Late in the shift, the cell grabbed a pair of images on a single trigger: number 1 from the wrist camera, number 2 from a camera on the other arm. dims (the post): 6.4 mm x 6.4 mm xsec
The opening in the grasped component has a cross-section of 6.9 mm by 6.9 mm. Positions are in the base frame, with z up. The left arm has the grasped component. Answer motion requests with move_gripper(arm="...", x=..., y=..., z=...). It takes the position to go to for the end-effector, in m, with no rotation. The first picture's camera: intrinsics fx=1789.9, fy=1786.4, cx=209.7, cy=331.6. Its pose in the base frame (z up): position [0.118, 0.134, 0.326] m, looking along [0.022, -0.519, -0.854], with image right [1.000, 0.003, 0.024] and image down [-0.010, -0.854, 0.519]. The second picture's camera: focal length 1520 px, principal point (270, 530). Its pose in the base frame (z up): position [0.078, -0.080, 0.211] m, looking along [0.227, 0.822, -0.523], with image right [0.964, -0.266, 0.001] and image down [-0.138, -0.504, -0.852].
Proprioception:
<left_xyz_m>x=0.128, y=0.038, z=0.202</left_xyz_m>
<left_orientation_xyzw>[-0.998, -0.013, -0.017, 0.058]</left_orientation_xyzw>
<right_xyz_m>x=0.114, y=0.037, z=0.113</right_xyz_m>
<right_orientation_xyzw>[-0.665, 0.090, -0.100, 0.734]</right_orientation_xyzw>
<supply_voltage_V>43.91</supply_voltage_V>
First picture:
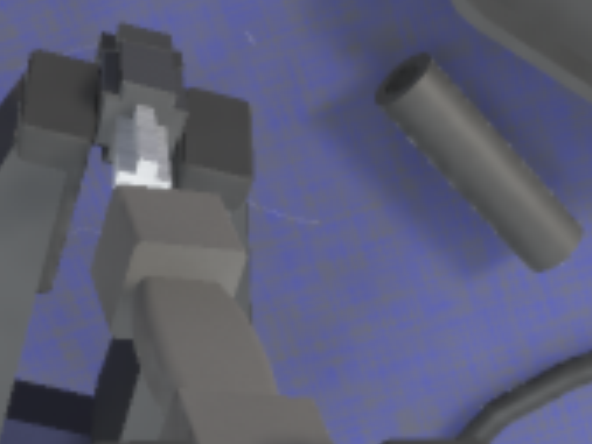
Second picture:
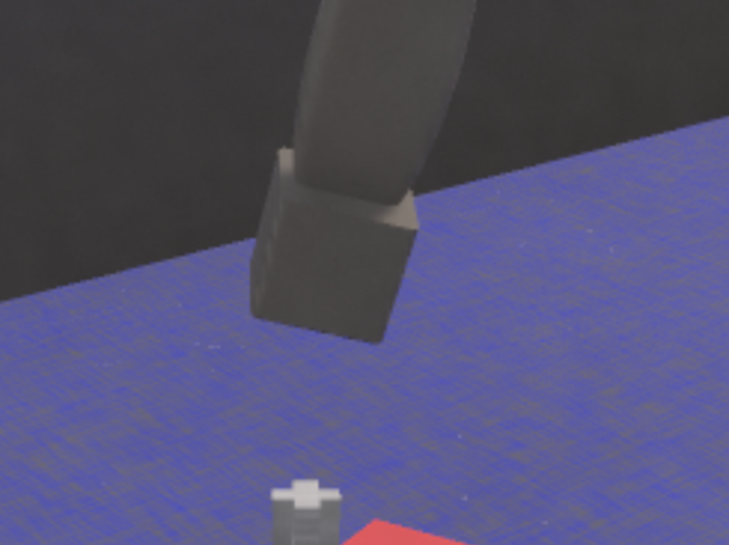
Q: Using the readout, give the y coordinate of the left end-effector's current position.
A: 0.038
